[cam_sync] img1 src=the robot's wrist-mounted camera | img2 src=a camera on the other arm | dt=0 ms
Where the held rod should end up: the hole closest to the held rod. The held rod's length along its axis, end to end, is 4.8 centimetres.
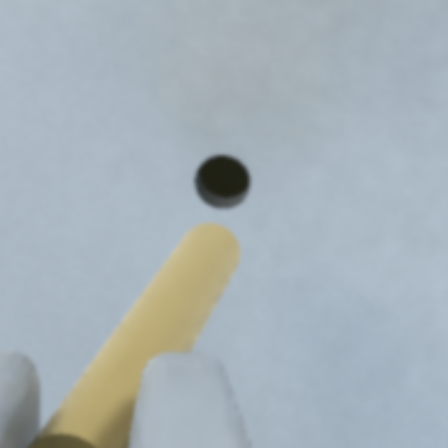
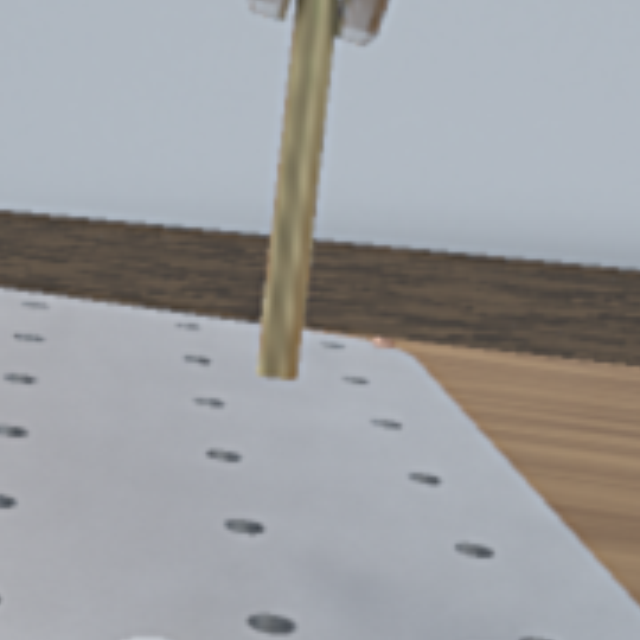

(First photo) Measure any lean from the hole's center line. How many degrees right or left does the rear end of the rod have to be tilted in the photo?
4° right.
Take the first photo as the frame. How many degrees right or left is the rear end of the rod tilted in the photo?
4° left.
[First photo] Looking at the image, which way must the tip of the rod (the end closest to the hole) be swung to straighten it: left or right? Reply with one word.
left
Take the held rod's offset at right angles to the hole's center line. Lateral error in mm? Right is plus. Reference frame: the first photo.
0.9 mm
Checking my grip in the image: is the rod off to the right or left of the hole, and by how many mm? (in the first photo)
Right, 0.9 mm
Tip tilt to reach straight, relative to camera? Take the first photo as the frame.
4° toward the camera.
